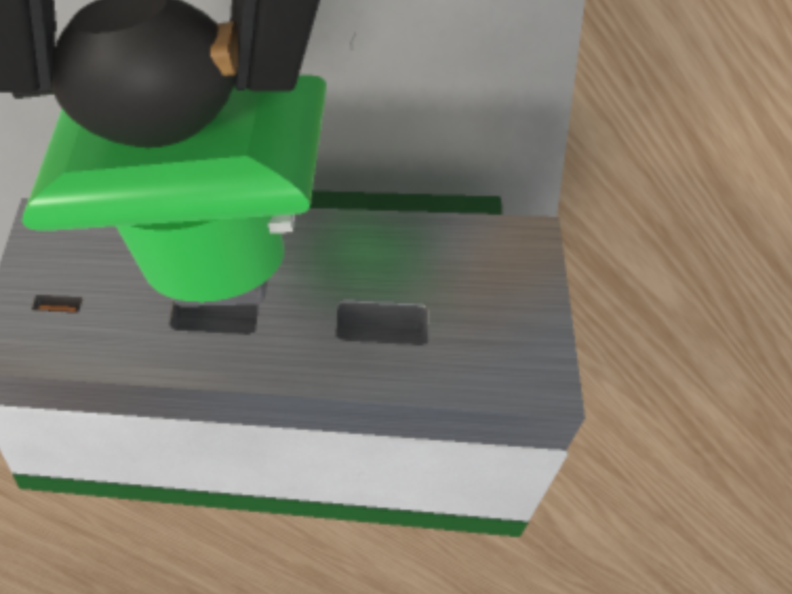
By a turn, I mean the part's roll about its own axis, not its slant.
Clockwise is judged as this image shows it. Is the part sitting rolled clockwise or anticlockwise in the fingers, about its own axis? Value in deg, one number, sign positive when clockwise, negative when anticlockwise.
12.5

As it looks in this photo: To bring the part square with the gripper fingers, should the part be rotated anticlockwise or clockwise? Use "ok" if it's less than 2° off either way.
Anticlockwise

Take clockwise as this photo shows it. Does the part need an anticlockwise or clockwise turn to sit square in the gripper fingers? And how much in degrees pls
12.5° anticlockwise

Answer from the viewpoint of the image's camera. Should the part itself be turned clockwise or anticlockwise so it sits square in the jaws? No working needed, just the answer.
Anticlockwise
